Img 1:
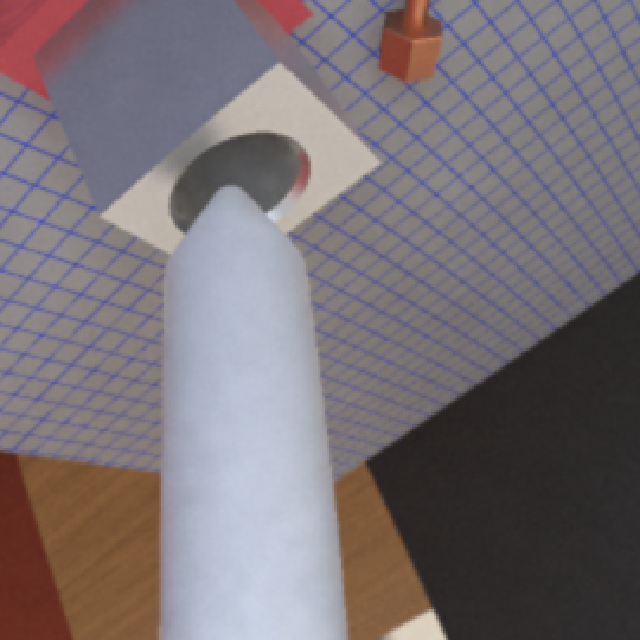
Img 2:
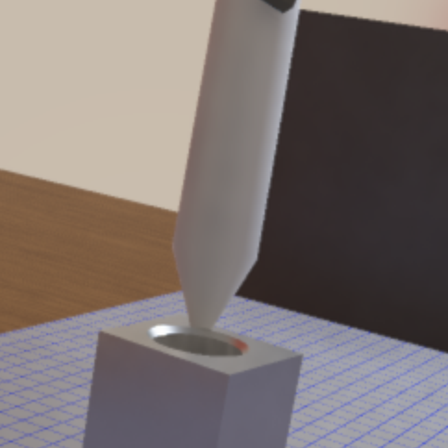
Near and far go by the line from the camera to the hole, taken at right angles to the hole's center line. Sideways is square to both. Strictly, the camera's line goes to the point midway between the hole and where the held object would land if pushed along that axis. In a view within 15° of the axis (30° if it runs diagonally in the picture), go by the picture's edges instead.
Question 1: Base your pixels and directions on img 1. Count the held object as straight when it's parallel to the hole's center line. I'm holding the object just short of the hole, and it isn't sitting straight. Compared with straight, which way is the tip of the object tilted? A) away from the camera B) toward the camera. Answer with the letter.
A

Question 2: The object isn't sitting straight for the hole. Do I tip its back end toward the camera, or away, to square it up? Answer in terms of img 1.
Away

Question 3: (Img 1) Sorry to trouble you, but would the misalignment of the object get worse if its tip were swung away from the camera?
Yes

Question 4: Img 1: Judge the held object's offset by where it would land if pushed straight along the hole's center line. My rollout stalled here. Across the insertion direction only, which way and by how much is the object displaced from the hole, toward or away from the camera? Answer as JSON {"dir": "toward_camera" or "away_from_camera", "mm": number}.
{"dir": "toward_camera", "mm": 2.8}

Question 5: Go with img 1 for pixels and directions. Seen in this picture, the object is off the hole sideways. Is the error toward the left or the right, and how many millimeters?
Toward the left, 2.9 mm

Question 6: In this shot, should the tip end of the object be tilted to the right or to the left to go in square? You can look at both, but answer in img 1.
It should be tilted to the left.

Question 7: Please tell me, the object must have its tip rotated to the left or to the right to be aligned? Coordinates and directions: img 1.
To the left.
